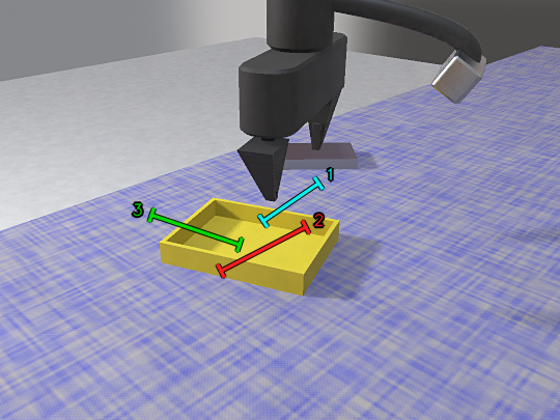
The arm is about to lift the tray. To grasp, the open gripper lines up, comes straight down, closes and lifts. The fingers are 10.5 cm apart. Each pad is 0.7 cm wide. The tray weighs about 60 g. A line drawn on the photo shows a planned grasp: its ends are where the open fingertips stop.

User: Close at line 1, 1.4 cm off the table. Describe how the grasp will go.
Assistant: It's held firmly, and lifts cleanly.
